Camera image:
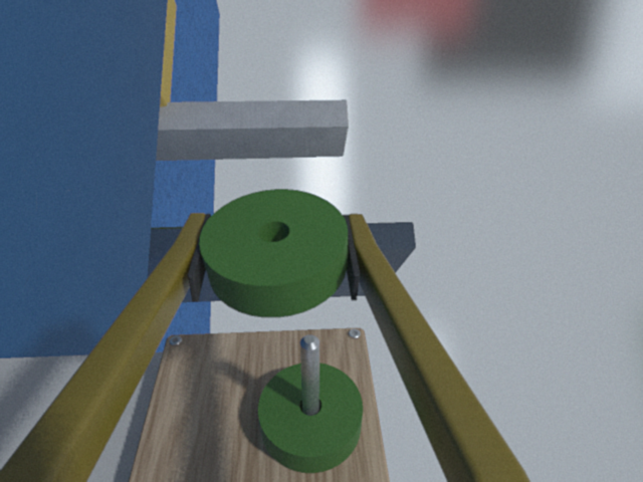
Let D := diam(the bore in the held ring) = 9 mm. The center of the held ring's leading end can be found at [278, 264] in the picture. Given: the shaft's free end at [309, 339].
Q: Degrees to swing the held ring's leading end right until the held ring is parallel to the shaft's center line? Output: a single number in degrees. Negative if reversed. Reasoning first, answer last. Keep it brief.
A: Leading end at [278, 264]
10 mm back along its center line: [275, 239]
If it were straight, that would be at [276, 237]
The difference has a component of 1.4 px left
At about 3.51 px/mm, that's 1.4 / 3.51 = 0.4 mm
Its tail end leans asin(0.4 / 10) = 2° that way, so its leading end points right
Answer: -2

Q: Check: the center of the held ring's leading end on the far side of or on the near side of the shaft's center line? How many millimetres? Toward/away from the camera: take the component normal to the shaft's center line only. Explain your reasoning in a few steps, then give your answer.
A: Leading end at [278, 264], shaft at [309, 339]
Gap along the axis ≈ 32.5 mm
Pushed straight on, it lands at [283, 335]
Its miss has a component of 5.6 px to the far side
Scale that way ≈ 2.28 px/mm
Offset = 5.6 / 2.28 = 2.5 mm
Answer: Far side, 2.5 mm

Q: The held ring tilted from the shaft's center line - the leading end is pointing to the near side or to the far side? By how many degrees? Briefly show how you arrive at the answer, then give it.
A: Leading end at [278, 264]
10 mm back along its center line: [275, 239]
If it were straight, that would be at [276, 237]
The difference has a component of 1.3 px to the near side
At about 2.14 px/mm, that's 1.3 / 2.14 = 0.6 mm
Its tail end leans asin(0.6 / 10) = 3° that way, so its leading end points to the far side
Answer: Far side, 3 deg
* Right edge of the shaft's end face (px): [314, 339]
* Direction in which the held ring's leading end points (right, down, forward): [0.03, 0.74, 0.67]
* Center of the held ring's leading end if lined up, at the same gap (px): [308, 268]
